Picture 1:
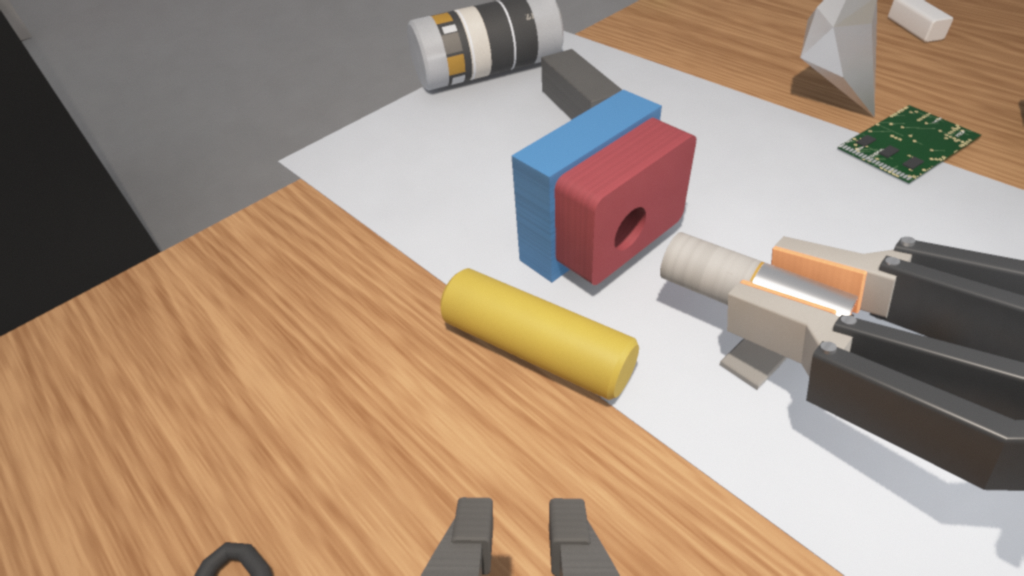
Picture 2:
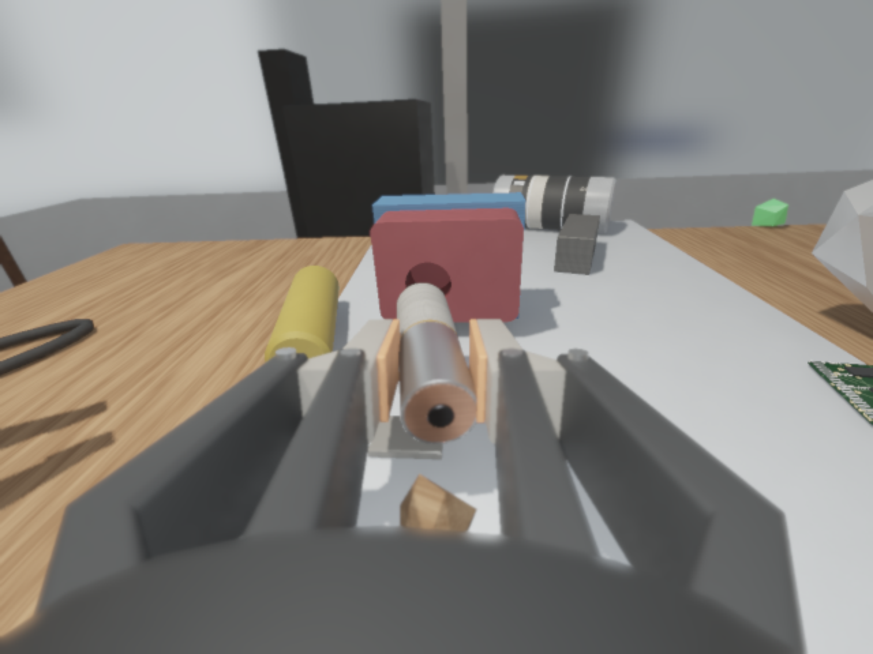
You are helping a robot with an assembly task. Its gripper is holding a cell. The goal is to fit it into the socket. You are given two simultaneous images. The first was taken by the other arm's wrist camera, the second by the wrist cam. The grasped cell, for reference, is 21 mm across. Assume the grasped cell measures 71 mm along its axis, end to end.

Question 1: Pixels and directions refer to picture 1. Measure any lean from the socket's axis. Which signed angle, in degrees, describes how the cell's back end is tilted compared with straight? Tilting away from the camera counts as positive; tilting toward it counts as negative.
+6°
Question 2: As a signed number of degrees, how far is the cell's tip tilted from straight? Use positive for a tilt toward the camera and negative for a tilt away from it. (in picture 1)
+6°
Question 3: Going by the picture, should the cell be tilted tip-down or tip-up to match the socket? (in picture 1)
tip-up
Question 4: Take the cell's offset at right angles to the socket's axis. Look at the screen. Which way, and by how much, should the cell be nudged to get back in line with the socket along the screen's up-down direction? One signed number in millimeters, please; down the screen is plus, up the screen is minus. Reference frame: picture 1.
-0.9 mm
